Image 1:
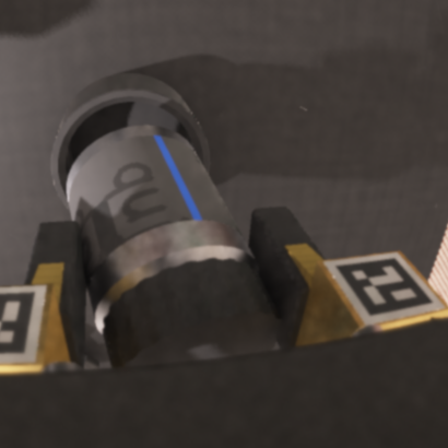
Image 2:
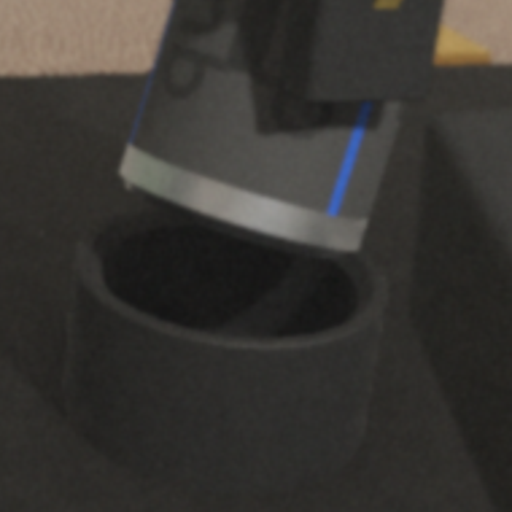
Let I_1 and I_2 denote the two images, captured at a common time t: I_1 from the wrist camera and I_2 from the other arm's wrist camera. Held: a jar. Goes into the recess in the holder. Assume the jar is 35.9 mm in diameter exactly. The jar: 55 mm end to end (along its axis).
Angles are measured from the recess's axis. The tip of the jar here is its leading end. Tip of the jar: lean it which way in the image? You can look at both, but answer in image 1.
Right

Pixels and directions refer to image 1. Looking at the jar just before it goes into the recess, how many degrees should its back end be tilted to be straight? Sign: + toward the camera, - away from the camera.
+18°

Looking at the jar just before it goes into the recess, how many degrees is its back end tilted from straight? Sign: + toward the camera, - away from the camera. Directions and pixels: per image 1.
-18°

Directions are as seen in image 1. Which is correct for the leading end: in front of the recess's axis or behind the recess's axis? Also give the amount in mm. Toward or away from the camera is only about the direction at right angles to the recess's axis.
0 mm

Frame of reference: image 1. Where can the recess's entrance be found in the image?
(131, 167)

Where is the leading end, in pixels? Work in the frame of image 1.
(132, 177)

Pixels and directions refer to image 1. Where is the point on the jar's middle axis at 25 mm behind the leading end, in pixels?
(158, 246)

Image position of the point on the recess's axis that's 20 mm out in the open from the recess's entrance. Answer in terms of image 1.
(135, 200)

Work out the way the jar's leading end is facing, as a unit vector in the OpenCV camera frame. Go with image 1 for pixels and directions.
[-0.29, -0.70, 0.66]

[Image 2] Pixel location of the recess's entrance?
(231, 266)

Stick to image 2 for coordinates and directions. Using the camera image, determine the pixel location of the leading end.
(234, 221)

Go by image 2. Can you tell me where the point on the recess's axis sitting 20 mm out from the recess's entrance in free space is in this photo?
(247, 139)

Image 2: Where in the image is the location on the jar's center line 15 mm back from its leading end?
(266, 122)

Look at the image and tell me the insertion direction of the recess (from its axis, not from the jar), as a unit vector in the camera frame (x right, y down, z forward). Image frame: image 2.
[-0.10, 0.93, 0.35]

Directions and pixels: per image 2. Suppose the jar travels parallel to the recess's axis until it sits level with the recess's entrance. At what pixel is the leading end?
(228, 267)

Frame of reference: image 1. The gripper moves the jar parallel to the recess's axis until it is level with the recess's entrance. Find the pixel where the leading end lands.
(130, 166)
